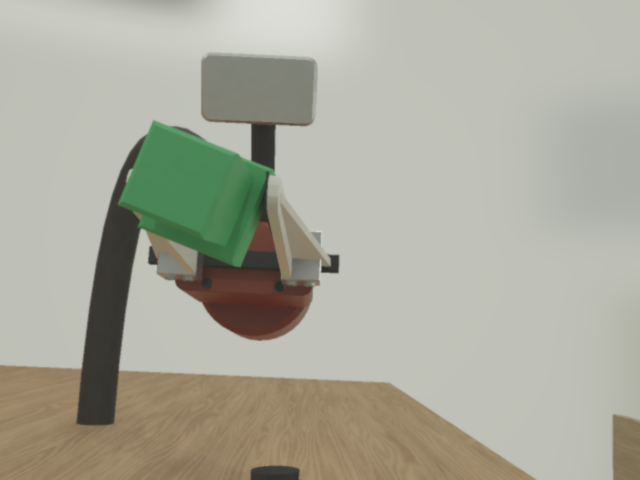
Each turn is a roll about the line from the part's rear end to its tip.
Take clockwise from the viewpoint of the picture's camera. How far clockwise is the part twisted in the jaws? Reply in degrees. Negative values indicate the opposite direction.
19
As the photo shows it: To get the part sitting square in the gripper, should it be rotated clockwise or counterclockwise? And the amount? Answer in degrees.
19° counterclockwise
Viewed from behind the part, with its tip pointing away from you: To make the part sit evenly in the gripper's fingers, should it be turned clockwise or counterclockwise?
clockwise
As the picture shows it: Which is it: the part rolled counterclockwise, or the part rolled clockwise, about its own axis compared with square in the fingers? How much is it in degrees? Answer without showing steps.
19° clockwise
